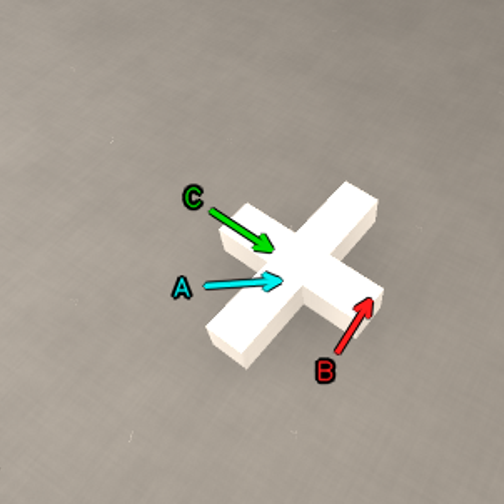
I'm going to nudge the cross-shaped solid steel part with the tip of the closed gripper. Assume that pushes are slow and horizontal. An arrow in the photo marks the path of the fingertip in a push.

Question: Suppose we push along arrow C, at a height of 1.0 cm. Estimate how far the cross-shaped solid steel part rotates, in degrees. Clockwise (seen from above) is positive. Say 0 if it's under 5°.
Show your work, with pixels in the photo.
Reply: The push goes from [212, 211] to [270, 249].
In the photo, it goes mostly right.
The center of mass is at [299, 268].
The push's line passes through the center of mass.
Pushing right, through the center of mass, slides it with almost no turn.
Answer: 0
